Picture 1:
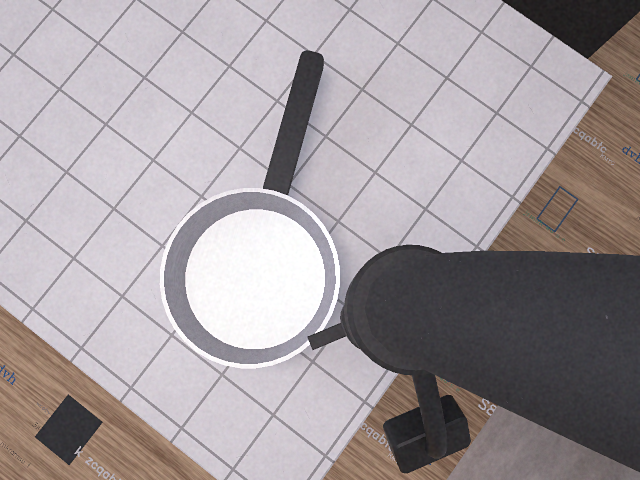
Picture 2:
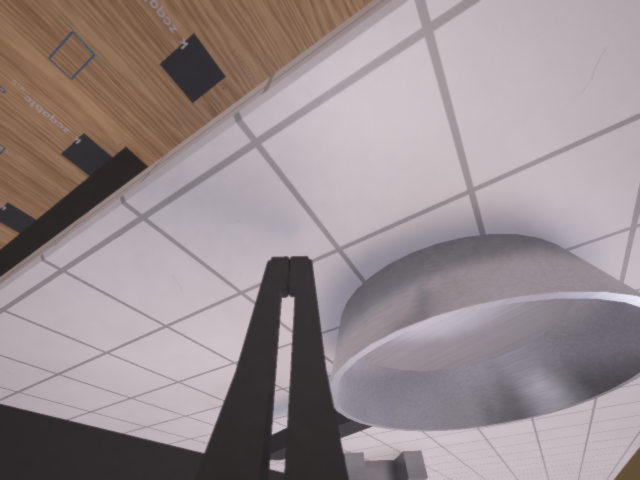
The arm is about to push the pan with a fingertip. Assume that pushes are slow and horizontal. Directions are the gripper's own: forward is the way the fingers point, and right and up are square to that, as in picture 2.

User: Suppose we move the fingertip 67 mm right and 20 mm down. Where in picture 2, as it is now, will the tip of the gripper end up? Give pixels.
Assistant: [444, 289]

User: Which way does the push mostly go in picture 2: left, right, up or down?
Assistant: right

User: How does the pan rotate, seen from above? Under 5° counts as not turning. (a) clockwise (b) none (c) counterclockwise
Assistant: a
